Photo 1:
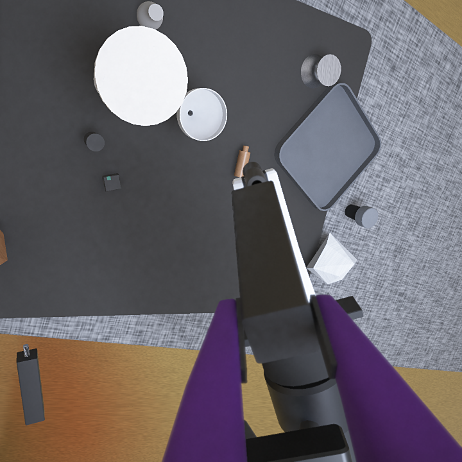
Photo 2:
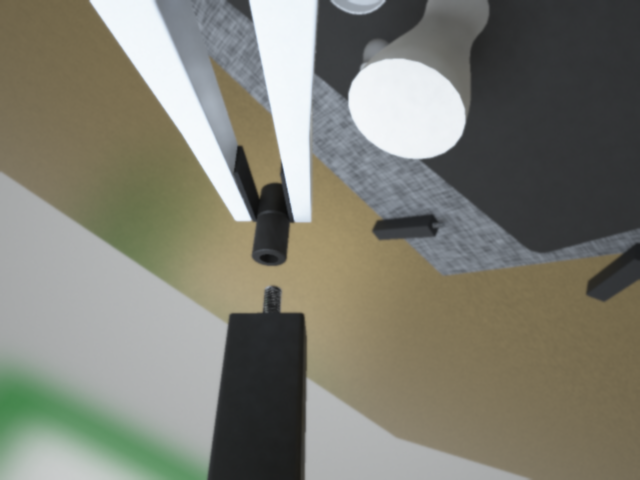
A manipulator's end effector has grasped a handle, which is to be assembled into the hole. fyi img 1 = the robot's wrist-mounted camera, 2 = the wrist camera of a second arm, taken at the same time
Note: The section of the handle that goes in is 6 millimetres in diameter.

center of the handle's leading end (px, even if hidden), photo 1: (254, 192)
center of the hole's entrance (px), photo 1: (257, 185)
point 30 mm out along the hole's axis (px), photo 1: (263, 205)
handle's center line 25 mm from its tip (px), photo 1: (258, 214)
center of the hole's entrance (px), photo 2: (269, 258)
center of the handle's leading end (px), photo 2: (273, 289)
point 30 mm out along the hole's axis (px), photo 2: (258, 344)
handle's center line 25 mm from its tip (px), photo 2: (268, 363)
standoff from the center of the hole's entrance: 11.1 mm
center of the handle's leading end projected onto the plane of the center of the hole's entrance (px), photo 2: (276, 260)
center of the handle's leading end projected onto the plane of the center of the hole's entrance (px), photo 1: (252, 185)
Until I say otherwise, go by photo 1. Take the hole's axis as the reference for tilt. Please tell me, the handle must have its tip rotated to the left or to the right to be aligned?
To the left.
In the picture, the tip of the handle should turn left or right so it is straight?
left
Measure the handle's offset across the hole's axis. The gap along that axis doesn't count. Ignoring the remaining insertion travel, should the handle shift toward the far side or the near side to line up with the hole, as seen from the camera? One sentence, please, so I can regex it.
It should shift toward the far side.
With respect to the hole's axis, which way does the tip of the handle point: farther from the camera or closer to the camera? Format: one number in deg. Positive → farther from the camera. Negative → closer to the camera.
-5
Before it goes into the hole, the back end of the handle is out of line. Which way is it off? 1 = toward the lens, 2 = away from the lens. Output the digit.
2
